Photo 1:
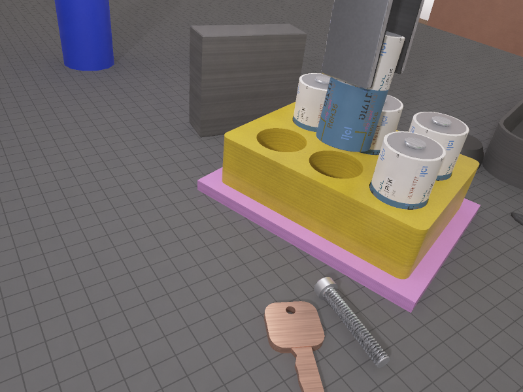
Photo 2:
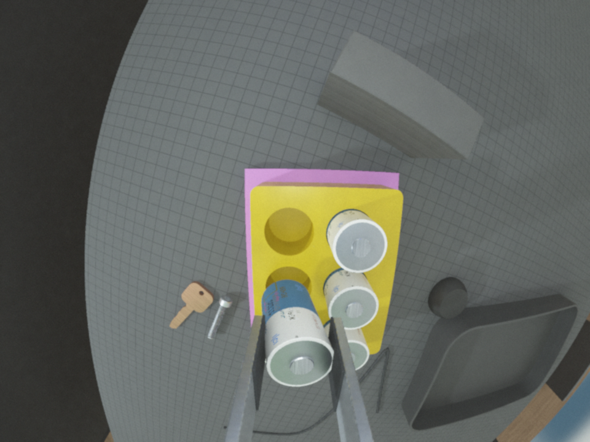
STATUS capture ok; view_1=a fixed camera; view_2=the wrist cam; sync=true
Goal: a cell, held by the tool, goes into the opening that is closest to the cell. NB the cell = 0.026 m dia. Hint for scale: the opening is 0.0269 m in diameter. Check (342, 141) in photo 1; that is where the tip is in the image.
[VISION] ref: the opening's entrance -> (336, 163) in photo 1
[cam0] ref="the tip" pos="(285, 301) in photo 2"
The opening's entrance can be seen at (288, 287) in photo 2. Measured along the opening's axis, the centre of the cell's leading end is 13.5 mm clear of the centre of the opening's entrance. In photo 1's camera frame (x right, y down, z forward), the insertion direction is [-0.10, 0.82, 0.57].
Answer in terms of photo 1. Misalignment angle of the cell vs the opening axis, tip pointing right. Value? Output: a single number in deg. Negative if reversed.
-2.7

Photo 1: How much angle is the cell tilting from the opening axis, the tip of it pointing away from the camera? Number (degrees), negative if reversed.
-8.2

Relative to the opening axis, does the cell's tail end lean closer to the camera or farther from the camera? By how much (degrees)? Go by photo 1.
farther, 8.2 degrees
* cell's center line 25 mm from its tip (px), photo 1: (357, 89)
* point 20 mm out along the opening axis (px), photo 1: (344, 127)
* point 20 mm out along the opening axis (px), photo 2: (287, 305)
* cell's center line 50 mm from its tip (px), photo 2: (301, 364)
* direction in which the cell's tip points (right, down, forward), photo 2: [-0.15, -0.21, 0.97]
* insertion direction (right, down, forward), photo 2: [0.00, -0.22, 0.97]
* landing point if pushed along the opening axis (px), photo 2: (286, 289)
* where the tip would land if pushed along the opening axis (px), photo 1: (337, 165)
